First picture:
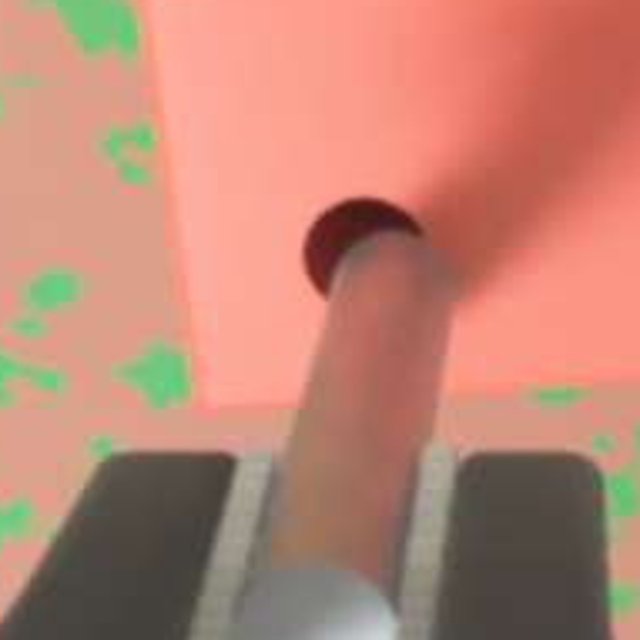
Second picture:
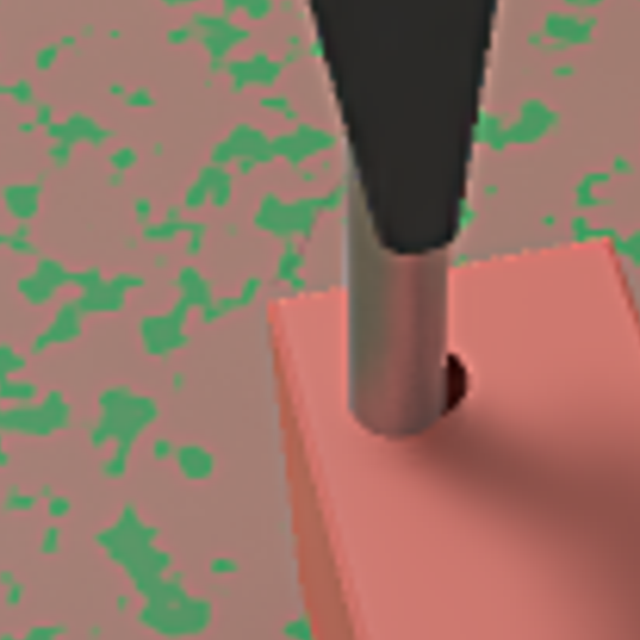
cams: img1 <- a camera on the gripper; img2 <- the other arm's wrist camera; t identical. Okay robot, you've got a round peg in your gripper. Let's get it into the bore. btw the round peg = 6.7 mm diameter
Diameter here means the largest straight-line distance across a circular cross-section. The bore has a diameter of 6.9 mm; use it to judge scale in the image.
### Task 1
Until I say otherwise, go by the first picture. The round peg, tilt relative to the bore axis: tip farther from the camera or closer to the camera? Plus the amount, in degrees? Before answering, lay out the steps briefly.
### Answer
If it were straight, the round peg would be seen about 23° from end-on
It's seen about 20° from end-on
Its rear end leans 23 - 20 = 3° closer to the camera, so its tip points farther from the camera
=> 3 degrees farther
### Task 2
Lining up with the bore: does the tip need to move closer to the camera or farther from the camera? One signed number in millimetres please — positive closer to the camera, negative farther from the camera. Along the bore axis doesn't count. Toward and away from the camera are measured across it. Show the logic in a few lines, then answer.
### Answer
The first picture: tip at [395, 290], bore at [366, 256]
The second picture: tip at [396, 399], bore at [419, 381]
Let g be the gap along the axis, d the offset away from the first picture's camera, and s the offset to the right in the first picture
s ≈ 1.9 mm
In the first picture it looks 1.4 mm out along the axis: 0.37 g + 0.93 d - 0.01 s = 1.4
In the second picture it looks -1.1 mm out along the axis: 0.63 g + 0.09 d - 0.77 s = -1.1
Solving: g = 0.4 mm, d = 1.4 mm
=> 1.4
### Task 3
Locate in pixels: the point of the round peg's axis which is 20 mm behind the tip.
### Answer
[363, 428]
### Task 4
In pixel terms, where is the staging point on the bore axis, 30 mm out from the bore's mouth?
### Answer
[310, 501]
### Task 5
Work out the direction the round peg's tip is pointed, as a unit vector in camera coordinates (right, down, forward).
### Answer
[0.00, -0.27, 0.96]
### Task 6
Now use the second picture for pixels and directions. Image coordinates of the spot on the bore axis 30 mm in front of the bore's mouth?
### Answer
[402, 74]
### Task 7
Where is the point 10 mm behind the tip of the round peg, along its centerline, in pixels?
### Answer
[397, 304]
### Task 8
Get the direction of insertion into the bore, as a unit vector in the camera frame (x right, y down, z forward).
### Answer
[-0.05, 0.62, 0.78]
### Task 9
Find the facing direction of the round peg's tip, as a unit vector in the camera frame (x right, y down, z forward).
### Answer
[-0.09, 0.63, 0.77]
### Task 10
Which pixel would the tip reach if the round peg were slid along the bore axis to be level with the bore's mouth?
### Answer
[396, 402]
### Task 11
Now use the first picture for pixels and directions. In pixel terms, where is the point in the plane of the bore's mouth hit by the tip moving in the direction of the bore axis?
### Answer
[395, 288]
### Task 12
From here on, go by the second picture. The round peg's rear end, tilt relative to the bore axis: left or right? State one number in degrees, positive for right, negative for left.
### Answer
3
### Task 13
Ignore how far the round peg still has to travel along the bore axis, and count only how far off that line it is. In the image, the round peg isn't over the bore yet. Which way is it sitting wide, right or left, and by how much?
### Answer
Left, 1.7 mm
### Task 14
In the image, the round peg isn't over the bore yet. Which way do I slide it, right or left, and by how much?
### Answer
Right, 1.7 mm
